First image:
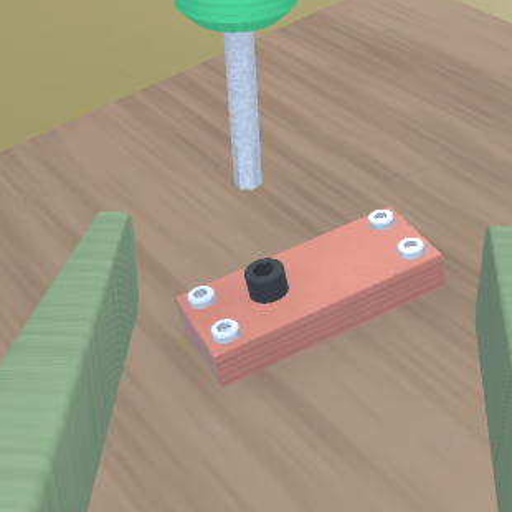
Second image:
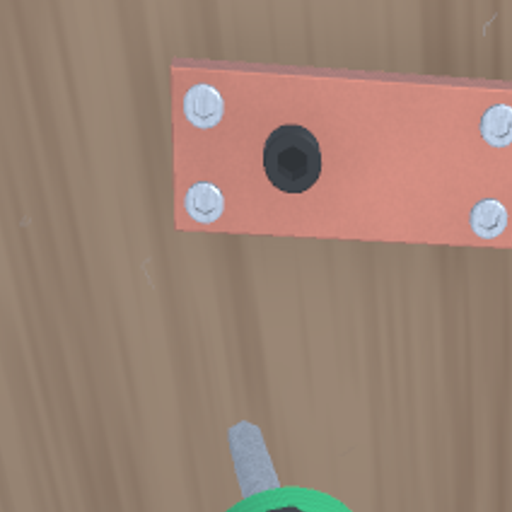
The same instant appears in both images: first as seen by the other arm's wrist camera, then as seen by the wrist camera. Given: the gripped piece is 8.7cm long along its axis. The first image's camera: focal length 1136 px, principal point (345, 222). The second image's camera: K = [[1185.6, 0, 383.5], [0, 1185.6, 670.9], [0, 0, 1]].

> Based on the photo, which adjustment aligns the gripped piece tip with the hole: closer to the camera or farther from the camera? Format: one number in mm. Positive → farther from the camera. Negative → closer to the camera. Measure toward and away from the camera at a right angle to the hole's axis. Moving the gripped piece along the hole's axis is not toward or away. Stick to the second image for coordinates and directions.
-29.8
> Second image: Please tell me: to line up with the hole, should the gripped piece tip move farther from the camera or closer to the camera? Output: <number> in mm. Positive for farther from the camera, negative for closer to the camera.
-29.8
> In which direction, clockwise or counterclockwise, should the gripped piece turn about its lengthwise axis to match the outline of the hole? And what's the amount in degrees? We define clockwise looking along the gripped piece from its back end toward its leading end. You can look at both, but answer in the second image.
Clockwise, 2.3 degrees
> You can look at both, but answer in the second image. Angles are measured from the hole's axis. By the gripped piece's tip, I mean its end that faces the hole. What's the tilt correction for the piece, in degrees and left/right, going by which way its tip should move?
8.6° right
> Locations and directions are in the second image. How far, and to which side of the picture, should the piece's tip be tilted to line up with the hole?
8.6° to the right
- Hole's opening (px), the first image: (263, 269)
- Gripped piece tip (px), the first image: (248, 184)
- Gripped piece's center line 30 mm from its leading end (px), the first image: (239, 43)
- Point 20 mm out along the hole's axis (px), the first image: (247, 202)
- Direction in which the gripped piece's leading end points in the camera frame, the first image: [0.01, 0.85, 0.53]
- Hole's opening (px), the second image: (292, 163)
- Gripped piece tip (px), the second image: (243, 435)
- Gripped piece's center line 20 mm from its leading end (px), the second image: (263, 496)
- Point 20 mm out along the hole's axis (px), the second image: (295, 193)
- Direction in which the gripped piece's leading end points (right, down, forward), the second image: [-0.23, -0.58, 0.78]
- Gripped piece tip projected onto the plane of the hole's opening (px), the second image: (247, 334)
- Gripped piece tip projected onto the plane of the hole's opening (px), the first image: (287, 349)
